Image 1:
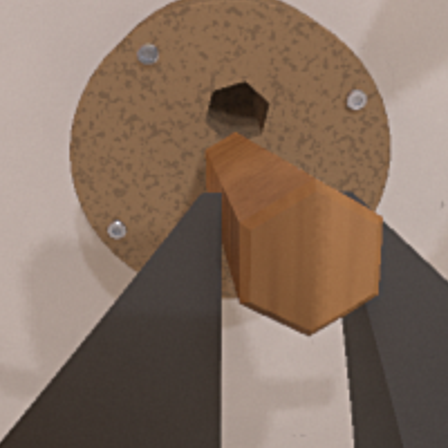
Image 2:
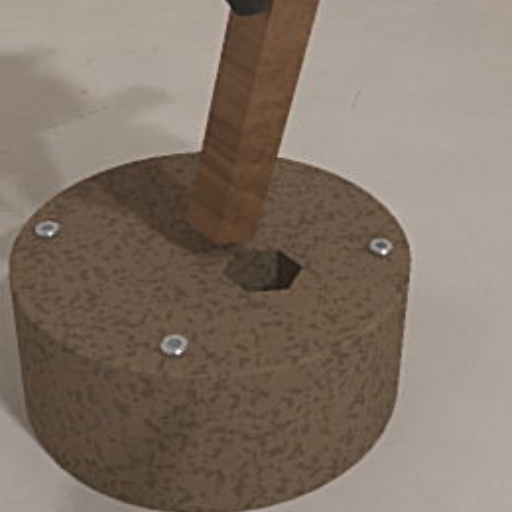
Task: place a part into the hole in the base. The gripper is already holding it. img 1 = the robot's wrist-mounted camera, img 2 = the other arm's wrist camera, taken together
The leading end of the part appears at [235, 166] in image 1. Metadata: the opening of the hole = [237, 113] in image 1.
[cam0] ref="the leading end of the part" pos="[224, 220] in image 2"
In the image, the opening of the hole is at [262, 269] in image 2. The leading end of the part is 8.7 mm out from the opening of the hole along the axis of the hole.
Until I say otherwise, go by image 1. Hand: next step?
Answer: Swing the part's tail end 5° left and 15° farther from the camera, pivoting on its leading end. Roll it 12° clockwise, as seen from its tail end. Move the part 2.5 mm right and 13.0 mm closer to the camera. Then guide it straight in.
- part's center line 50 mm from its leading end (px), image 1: [260, 197]
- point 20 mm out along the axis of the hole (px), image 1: [240, 136]
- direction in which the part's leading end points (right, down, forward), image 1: [-0.08, -0.02, 1.00]
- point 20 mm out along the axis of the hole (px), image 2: [263, 199]
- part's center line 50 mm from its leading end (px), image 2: [262, 58]
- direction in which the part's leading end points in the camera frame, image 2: [-0.22, 0.75, 0.62]
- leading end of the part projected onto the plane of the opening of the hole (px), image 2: [224, 249]
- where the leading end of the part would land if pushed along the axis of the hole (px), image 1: [234, 154]
